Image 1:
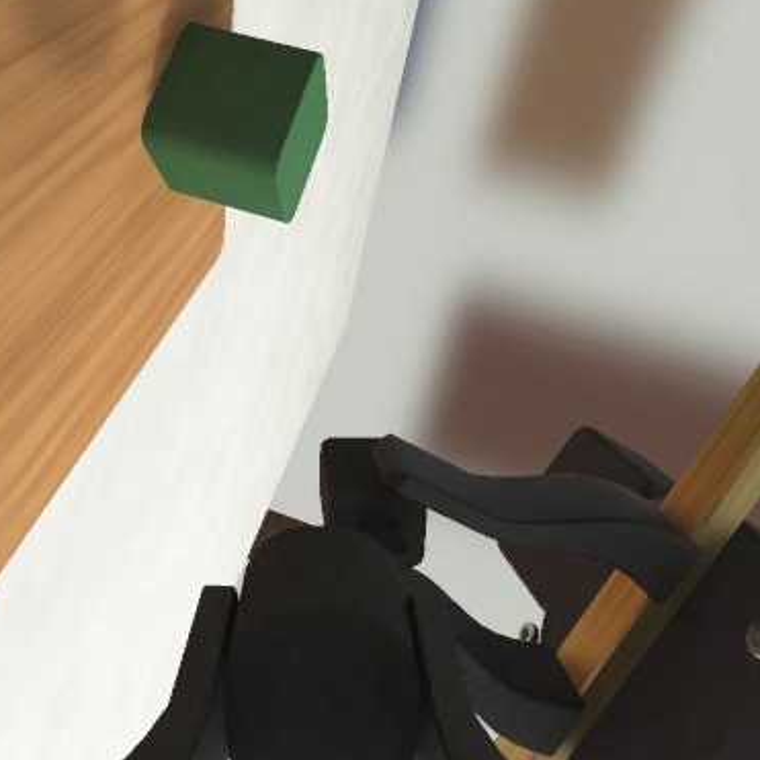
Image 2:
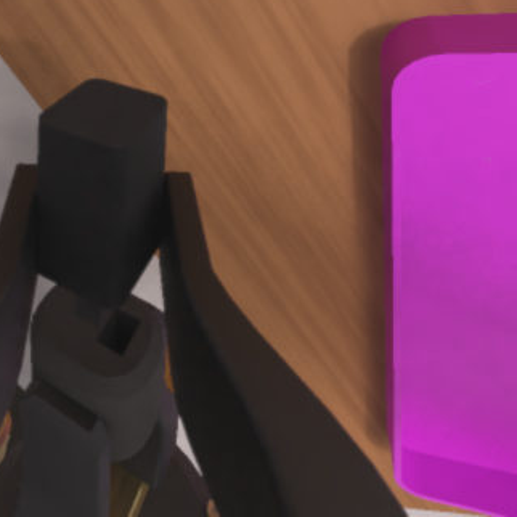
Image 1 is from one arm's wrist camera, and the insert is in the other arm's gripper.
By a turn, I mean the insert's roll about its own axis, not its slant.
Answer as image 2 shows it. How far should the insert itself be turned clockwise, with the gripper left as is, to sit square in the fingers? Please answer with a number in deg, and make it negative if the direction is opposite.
-27.6
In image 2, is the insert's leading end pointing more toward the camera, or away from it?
away
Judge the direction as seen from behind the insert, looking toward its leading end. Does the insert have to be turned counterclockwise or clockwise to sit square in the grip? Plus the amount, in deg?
counterclockwise, 27.6°
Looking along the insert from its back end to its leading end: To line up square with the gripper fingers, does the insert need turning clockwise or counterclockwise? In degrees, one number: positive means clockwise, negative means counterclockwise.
-27.6
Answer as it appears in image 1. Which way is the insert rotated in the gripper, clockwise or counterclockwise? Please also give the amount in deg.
counterclockwise, 27.6°
